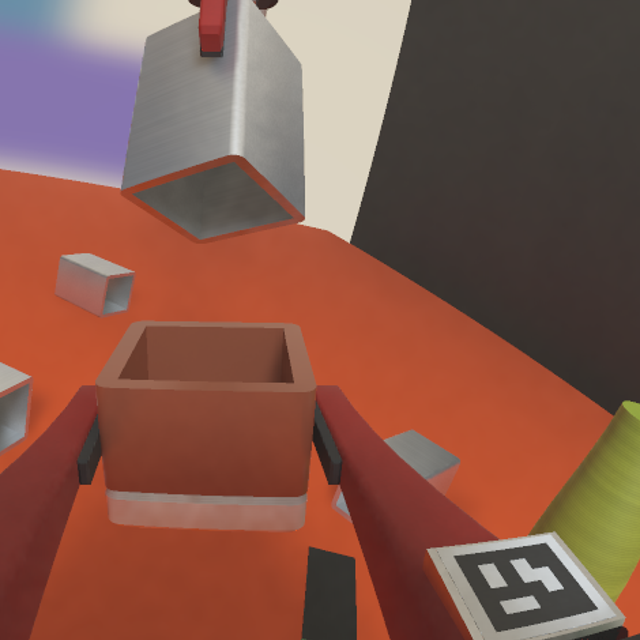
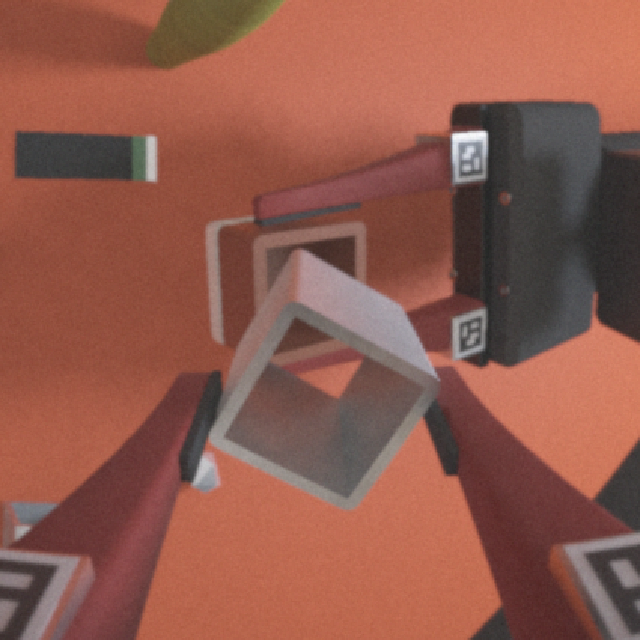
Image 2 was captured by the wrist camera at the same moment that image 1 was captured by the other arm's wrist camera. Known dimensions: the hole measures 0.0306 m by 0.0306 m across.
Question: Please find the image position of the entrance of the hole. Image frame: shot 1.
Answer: (210, 350)

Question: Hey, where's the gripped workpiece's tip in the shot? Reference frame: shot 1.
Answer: (214, 205)

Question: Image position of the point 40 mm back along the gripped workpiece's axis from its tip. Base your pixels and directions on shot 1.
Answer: (224, 67)

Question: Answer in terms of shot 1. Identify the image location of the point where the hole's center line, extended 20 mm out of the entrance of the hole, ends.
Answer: (210, 250)

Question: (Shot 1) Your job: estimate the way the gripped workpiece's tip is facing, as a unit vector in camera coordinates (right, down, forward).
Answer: [-0.06, 0.96, -0.29]

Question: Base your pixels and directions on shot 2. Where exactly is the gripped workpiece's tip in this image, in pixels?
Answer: (319, 331)

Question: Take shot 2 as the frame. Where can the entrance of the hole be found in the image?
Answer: (313, 294)

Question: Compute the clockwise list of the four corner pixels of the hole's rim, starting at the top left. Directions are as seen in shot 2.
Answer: (265, 248), (356, 234), (355, 333), (269, 356)

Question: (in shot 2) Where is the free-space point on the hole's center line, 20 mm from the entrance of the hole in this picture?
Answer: (358, 311)

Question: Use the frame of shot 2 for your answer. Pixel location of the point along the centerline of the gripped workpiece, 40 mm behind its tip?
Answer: (322, 400)

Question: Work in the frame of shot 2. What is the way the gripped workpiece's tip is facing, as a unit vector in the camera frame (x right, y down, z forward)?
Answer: [0.00, -0.25, 0.97]

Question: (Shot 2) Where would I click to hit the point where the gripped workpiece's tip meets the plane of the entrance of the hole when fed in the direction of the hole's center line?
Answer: (262, 305)

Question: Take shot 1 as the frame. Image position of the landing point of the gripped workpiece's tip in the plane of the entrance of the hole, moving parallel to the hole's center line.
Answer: (214, 324)

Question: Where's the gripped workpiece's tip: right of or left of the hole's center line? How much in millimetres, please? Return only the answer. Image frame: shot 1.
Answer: right, 0.9 mm

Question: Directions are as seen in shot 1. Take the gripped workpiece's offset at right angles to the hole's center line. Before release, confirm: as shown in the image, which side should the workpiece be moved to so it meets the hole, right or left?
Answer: Left

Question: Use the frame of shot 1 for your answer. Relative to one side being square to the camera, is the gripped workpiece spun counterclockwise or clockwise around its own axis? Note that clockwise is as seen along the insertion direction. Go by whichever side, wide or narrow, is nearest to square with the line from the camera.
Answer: clockwise

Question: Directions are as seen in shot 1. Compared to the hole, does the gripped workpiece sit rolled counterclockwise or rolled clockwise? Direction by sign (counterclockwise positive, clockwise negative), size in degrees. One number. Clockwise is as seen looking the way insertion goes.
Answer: -31

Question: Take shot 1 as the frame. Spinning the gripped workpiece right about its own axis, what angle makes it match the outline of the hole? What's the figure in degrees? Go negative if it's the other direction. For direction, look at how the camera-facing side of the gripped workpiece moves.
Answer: 31

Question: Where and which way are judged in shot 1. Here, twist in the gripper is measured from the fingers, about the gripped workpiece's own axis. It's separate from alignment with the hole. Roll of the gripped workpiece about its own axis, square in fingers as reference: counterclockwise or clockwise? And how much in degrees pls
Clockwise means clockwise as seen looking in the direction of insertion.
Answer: clockwise, 31°

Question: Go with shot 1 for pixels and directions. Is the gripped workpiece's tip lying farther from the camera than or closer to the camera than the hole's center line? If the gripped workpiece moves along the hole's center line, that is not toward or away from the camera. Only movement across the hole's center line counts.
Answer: farther

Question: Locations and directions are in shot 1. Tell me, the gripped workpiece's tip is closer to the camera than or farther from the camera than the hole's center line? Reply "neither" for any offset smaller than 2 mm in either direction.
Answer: farther

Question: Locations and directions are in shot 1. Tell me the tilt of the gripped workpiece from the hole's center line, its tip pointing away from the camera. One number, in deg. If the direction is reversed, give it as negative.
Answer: -35

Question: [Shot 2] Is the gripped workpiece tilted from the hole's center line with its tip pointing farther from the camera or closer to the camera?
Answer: farther
